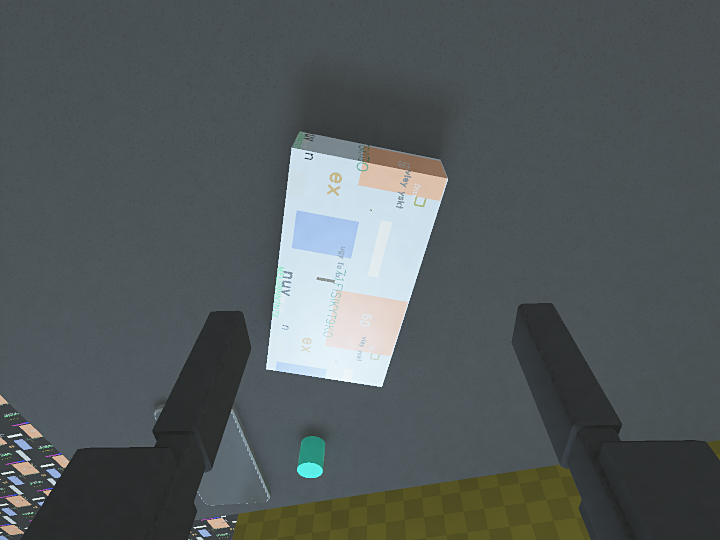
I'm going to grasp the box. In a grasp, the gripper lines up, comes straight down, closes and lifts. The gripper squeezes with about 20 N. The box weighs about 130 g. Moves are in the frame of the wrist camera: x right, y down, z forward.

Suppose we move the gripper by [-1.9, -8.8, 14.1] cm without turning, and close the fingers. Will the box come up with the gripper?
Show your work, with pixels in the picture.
Open fingertips: [275, 149] and [398, 144]
Their height above the table: 1.7 cm
Way in: clear.
The fingers overlap it by 1.6 cm from their tips.
They meet a corner or a slope.
That's too steep for friction to hold.
Answer: No.
